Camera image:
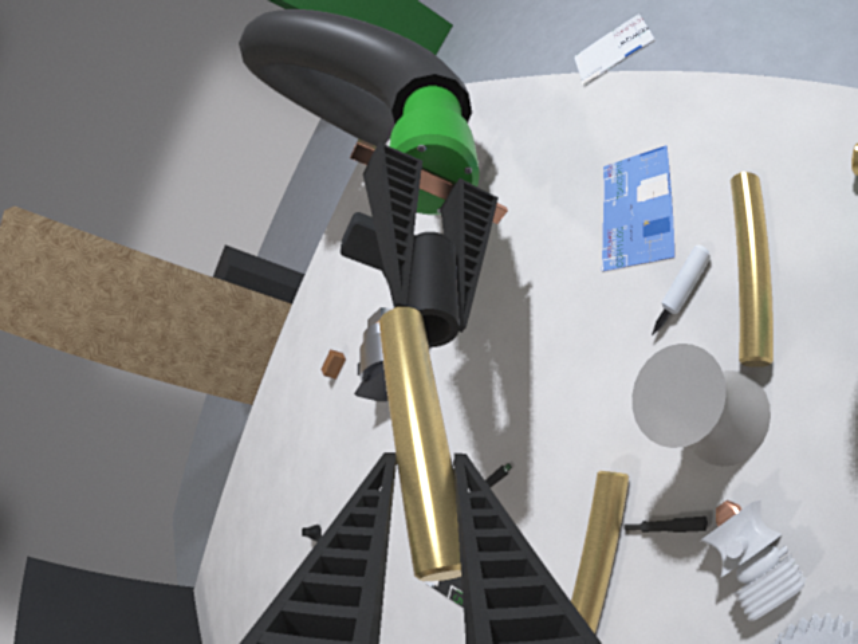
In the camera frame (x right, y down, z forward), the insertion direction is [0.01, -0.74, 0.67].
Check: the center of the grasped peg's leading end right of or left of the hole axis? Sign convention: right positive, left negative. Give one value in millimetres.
-12.9
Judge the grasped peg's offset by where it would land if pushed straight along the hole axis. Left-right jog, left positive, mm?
-12.9 mm
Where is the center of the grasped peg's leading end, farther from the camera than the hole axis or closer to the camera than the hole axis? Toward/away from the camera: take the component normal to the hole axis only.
closer
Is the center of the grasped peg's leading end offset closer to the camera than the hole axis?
yes
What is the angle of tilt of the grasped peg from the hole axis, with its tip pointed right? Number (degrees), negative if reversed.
-10
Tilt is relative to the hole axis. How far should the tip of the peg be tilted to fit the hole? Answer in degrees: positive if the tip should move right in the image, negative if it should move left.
+10°
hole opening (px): [429, 329]
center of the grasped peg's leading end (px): [400, 319]
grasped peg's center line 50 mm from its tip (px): [417, 422]
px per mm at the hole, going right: 2.2
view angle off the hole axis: 49 degrees
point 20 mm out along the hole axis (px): [429, 364]
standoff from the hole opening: 5.2 mm
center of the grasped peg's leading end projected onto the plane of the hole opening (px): [401, 310]
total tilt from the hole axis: 10 degrees
